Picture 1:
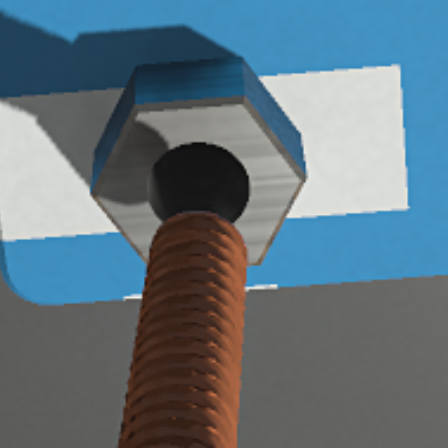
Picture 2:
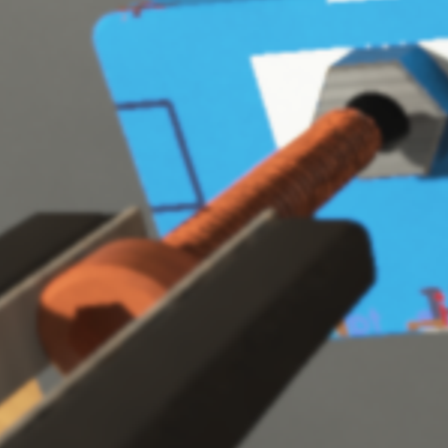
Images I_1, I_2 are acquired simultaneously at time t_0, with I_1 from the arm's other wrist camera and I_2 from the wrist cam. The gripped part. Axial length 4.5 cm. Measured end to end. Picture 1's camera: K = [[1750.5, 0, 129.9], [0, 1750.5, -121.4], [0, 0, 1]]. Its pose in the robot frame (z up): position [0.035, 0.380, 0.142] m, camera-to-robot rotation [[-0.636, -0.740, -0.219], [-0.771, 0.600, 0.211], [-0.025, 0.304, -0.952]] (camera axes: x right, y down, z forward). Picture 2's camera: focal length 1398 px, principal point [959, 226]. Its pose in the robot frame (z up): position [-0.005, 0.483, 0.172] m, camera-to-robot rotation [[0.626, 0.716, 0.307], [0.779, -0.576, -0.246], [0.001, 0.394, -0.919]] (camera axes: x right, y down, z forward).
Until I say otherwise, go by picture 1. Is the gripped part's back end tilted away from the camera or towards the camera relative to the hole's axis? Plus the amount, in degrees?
3° away
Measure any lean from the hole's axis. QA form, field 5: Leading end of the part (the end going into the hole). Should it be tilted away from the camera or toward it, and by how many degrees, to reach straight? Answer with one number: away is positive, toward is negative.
3°
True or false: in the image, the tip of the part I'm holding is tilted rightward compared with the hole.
True
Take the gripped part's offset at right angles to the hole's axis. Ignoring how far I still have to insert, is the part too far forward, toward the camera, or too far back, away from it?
It's too far back.
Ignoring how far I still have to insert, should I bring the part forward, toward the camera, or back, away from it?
I should bring it forward.
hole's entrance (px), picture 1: [198, 189]
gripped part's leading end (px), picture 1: [198, 250]
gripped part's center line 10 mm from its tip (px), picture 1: [187, 353]
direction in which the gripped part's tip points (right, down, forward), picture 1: [0.10, -0.36, 0.93]
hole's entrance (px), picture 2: [376, 122]
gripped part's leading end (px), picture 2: [349, 138]
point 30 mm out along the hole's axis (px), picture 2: [228, 248]
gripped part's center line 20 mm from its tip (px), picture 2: [264, 208]
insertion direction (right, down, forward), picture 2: [0.00, -0.39, 0.92]
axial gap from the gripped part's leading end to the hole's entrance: 6.4 mm
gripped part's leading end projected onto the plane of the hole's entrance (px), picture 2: [375, 116]
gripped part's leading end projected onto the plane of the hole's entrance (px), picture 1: [197, 199]
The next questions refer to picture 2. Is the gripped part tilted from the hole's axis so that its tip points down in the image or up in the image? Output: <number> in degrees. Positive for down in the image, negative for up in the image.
3
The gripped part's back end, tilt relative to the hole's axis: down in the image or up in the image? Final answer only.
up
